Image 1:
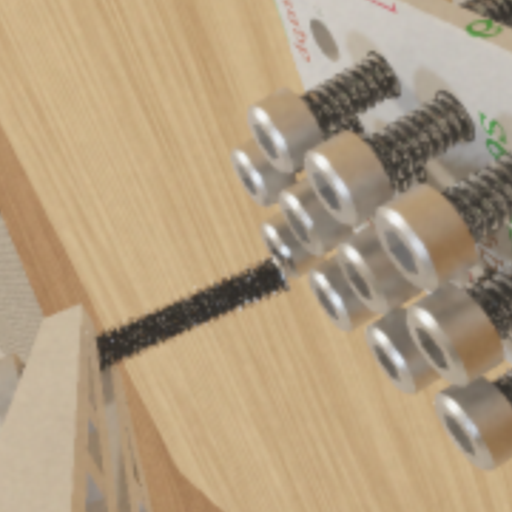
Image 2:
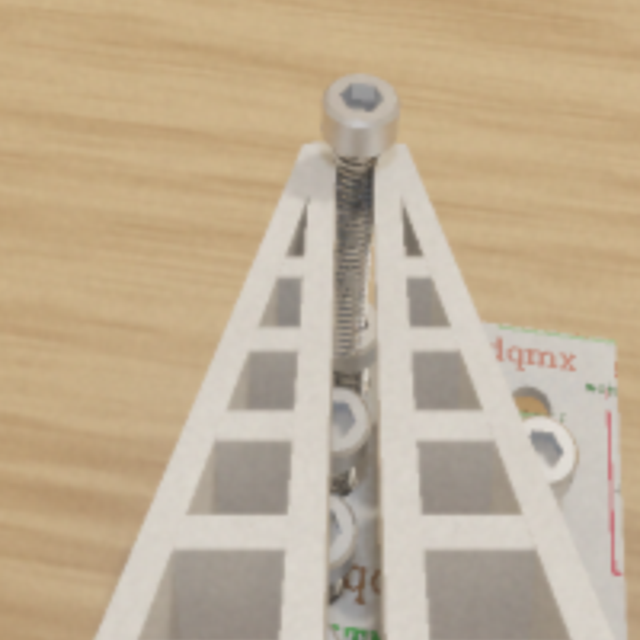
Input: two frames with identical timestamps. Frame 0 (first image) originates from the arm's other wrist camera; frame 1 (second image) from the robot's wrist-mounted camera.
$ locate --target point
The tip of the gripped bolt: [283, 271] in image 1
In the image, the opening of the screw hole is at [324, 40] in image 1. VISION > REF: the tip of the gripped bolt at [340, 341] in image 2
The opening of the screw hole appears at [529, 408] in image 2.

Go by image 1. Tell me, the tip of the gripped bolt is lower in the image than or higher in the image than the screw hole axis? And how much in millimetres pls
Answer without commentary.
lower, 24 mm

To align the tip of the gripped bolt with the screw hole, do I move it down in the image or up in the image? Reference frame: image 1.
up

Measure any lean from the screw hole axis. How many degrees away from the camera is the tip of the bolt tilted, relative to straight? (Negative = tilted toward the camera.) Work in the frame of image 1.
-7°

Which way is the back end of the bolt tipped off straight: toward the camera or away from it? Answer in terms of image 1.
The back end is tipped away from the camera.

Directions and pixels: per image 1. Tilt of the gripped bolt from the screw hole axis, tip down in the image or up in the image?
down

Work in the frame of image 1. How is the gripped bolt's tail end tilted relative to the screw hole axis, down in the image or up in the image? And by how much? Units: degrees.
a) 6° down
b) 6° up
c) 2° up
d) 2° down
b

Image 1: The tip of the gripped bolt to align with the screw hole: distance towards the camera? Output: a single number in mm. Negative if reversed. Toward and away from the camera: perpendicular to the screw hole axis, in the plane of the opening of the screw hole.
14

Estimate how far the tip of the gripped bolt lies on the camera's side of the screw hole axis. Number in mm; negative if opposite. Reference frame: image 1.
-14

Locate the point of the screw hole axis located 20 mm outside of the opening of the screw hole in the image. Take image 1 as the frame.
[194, 112]

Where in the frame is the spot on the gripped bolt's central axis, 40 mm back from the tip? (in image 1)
[18, 387]

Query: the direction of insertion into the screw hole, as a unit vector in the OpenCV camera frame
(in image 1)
[0.87, -0.48, 0.14]

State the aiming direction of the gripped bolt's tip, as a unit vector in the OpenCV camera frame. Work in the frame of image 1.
[0.92, -0.40, 0.00]

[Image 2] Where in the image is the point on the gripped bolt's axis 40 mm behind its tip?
[359, 121]

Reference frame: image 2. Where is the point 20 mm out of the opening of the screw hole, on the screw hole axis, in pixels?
[547, 338]

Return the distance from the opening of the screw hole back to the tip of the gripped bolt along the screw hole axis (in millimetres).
18 mm

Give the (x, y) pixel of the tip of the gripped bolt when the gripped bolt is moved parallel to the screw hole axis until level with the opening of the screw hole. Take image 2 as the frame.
[338, 403]

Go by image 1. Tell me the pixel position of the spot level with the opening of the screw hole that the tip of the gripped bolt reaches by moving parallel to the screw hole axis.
[389, 208]
